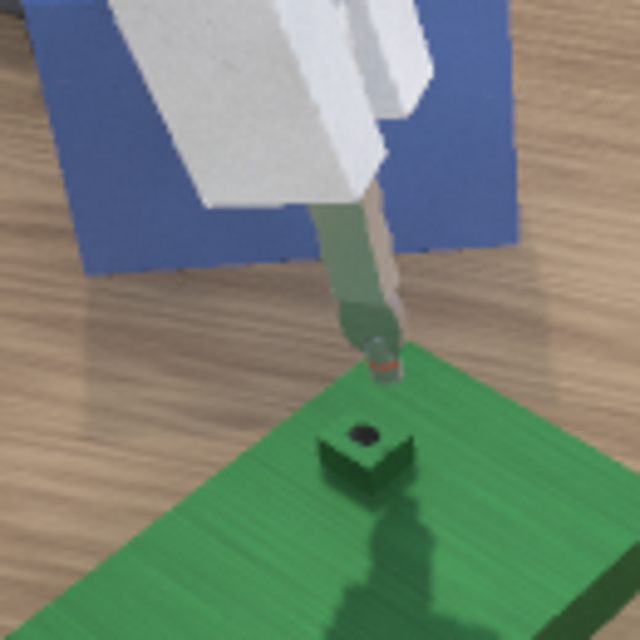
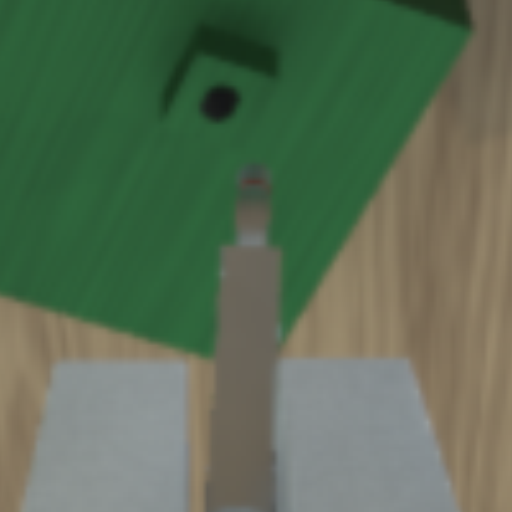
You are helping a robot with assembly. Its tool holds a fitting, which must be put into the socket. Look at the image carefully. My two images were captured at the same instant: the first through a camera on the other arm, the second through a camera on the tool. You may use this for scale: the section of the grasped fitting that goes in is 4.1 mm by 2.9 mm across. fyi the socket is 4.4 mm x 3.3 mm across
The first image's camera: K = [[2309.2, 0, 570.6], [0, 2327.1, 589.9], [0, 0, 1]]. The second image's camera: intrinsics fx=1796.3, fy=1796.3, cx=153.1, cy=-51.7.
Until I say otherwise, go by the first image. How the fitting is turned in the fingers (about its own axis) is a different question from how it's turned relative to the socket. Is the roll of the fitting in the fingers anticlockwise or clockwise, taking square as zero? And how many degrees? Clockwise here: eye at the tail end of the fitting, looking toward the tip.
Can't tell exactly from this view: probably between 8.0 degrees clockwise and 25.0 degrees anticlockwise. A closer look or another angle would help.
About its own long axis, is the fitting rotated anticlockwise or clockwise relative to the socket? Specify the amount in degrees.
Unclear from this view: probably between 7.0 degrees anticlockwise and 39.0 degrees anticlockwise. I'd look again from closer, or from another side.
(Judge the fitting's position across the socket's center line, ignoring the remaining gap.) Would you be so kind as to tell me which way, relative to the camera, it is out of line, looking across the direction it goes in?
Away from the camera
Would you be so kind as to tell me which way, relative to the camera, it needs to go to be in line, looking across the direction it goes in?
Toward the camera
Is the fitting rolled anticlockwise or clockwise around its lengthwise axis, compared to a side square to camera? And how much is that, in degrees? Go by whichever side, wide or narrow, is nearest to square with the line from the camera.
Can't tell exactly from this view: probably between 52.0 degrees clockwise and 2.0 degrees clockwise. A closer look or another angle would help.
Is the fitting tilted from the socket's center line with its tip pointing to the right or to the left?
right
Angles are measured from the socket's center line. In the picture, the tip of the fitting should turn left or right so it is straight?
left
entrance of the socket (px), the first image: (364, 434)
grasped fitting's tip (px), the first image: (388, 378)
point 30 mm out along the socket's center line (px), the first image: (342, 247)
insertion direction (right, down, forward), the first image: [0.02, 0.66, 0.75]
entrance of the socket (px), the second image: (219, 103)
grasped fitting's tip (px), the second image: (254, 178)
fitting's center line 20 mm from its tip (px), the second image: (248, 323)
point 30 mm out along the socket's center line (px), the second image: (222, 338)
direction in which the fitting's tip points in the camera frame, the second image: [0.07, -0.46, 0.88]
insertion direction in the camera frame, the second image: [0.02, -0.54, 0.84]
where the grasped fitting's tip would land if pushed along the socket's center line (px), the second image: (252, 125)
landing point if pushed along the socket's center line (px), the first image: (392, 422)
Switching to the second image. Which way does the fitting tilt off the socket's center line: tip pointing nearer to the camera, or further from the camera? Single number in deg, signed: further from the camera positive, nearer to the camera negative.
5.0
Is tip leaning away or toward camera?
away
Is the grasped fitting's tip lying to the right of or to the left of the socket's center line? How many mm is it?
3 mm right
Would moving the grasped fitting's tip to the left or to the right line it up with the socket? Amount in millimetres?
3 mm left
